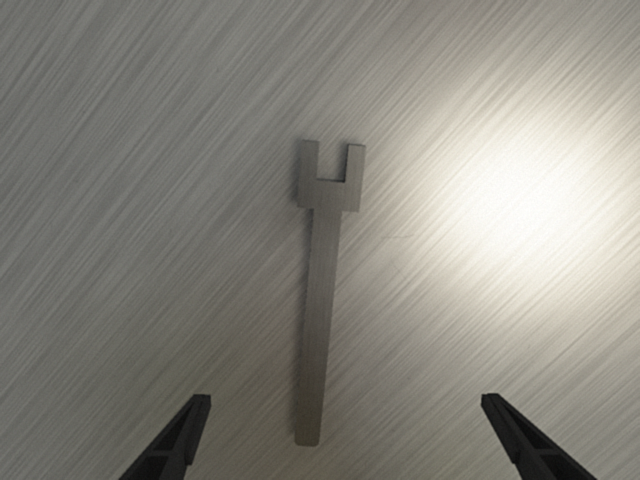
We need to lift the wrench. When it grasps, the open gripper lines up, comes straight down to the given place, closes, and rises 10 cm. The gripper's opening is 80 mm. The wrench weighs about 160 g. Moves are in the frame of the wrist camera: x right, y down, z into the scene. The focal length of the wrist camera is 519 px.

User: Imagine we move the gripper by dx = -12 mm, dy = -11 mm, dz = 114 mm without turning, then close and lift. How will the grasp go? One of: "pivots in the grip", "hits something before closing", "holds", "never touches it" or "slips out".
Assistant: holds
